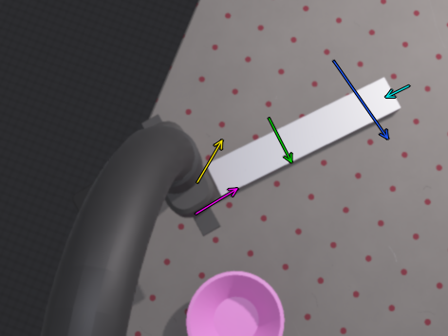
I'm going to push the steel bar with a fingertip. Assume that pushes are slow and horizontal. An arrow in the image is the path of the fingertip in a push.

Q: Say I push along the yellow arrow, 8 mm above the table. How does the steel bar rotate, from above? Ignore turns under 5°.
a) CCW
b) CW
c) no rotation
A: b

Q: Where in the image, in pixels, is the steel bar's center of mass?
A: [303, 137]

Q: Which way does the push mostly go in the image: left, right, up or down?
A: up

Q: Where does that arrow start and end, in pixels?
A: From [197, 182] to [221, 140]
